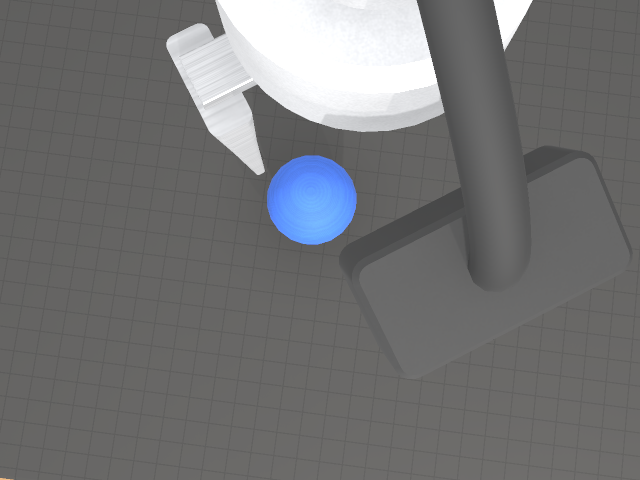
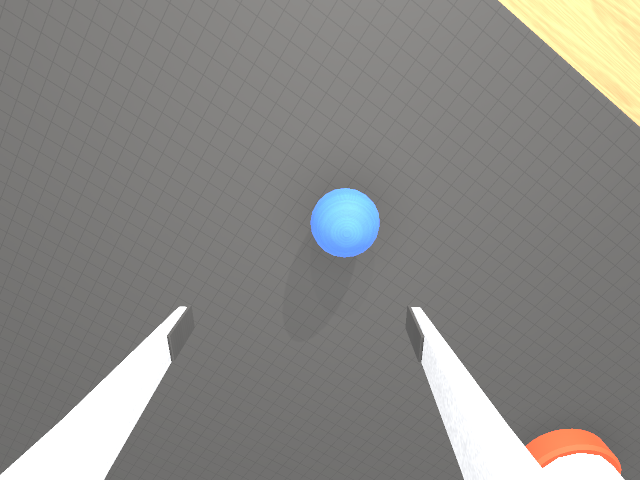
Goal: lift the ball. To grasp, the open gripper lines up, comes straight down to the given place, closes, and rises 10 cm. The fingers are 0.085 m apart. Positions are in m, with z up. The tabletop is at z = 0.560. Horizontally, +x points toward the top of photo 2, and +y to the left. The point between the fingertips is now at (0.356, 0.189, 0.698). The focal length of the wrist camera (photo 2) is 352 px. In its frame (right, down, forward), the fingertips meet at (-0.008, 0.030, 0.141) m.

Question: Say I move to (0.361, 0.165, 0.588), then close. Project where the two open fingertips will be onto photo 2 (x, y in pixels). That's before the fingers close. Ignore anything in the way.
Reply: (282, 225) and (406, 225)

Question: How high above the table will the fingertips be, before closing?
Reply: 0.028 m

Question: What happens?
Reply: It's held firmly, and lifts cleanly.

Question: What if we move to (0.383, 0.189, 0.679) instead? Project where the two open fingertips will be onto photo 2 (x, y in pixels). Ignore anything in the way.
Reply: (201, 238) and (401, 238)

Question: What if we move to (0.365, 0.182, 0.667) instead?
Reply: (227, 265) and (407, 265)
